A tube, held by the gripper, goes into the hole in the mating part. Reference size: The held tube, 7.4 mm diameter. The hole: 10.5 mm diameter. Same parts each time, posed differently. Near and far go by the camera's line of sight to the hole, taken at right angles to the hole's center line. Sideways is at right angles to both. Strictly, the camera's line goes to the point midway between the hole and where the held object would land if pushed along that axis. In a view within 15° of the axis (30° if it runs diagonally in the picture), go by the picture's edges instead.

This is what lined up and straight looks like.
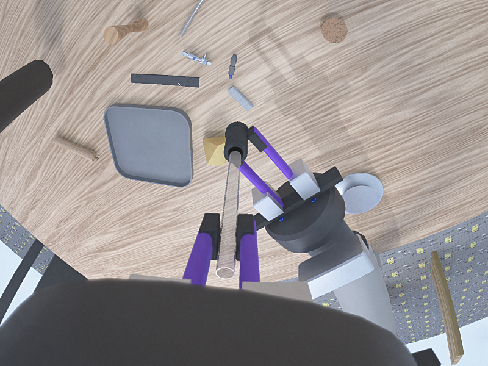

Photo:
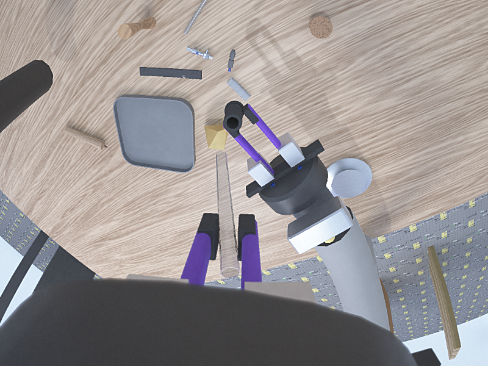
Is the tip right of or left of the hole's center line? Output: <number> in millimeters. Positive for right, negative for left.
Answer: -4.0
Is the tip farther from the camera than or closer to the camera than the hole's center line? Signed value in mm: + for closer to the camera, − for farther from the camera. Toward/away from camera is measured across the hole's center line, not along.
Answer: -3.6
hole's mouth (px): (232, 123)
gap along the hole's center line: 55.0 mm

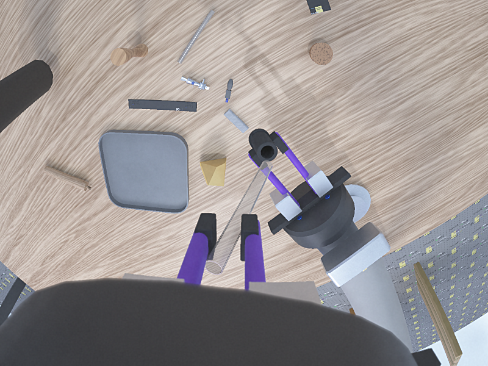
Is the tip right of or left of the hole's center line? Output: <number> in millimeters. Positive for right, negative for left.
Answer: -5.0
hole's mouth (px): (267, 152)
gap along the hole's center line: 26.2 mm
